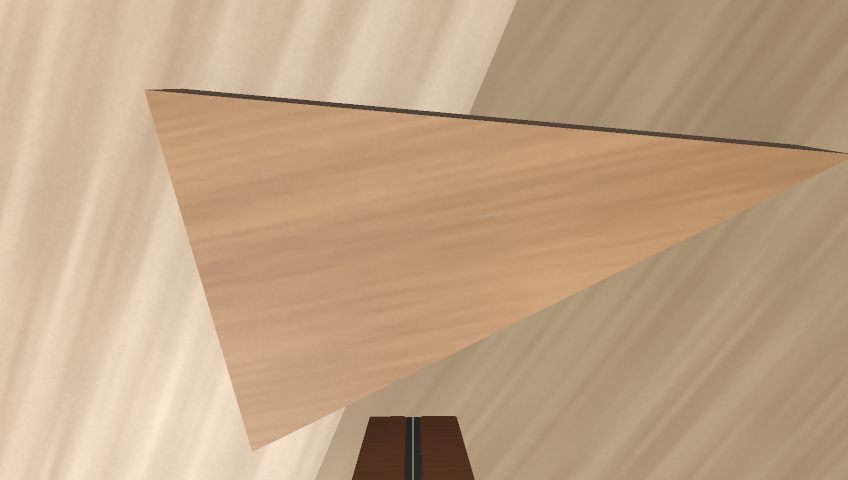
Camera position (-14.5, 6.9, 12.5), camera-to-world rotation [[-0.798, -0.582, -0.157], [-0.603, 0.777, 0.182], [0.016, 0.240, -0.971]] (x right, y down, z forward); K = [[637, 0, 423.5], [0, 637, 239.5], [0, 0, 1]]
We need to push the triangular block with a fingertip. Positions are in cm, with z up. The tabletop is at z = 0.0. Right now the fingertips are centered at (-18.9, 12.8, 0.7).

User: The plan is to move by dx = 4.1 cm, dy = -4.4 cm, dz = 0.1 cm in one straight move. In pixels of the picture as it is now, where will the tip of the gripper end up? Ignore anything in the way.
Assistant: (378, 160)

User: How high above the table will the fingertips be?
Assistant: 0.8 cm

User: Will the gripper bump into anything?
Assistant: Yes
